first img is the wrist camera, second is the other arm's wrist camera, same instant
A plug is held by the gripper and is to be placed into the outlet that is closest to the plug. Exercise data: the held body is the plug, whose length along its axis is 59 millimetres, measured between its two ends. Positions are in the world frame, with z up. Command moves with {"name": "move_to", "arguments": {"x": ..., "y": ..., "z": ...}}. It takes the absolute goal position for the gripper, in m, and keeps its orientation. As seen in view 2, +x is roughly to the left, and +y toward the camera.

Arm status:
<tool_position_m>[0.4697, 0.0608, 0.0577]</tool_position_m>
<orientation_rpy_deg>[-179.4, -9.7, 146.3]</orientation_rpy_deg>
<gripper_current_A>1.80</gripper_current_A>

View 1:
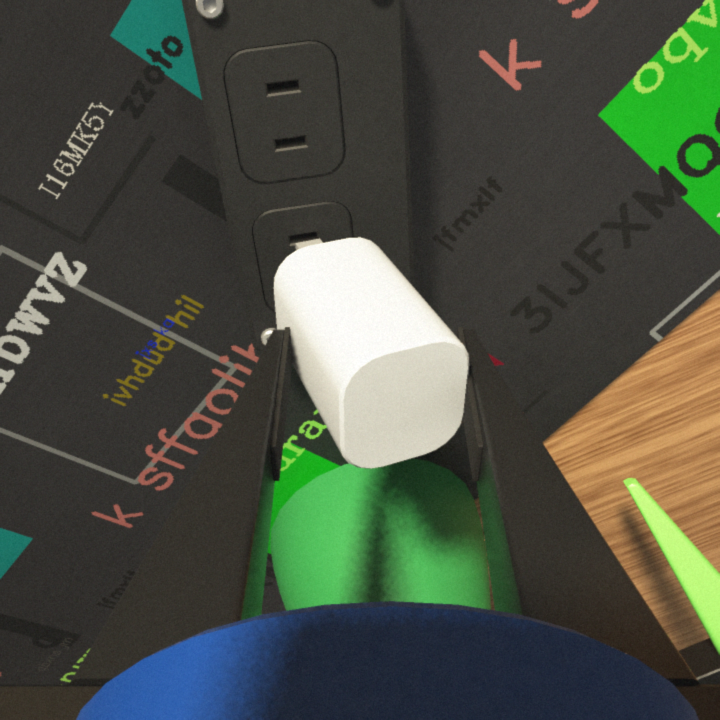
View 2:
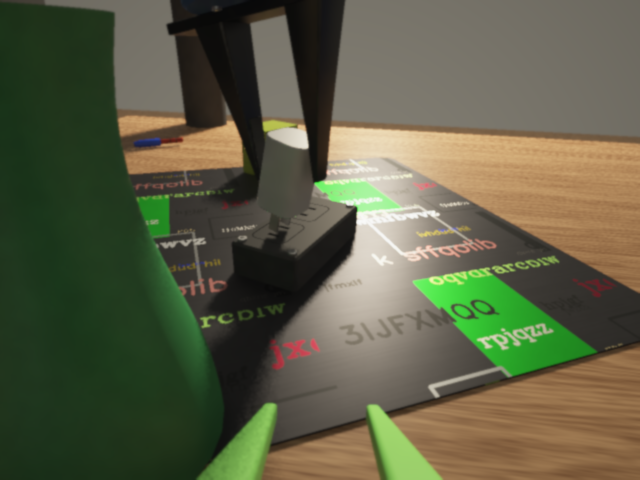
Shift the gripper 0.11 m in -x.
{"name": "move_to", "arguments": {"x": 0.3597, "y": 0.0608, "z": 0.0577}}
